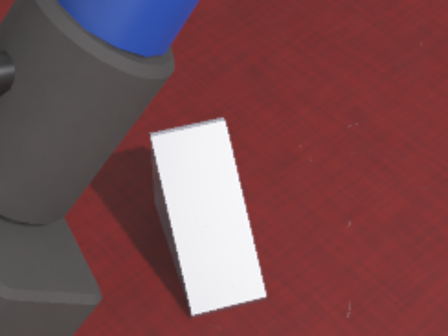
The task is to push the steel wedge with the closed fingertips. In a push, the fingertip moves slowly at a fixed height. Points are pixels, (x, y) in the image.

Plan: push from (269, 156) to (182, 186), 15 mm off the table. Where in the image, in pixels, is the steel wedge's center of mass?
(201, 210)

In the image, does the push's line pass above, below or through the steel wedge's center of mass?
Above it

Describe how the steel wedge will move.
It slides, and turns counterclockwise by about 35° (seen from above).
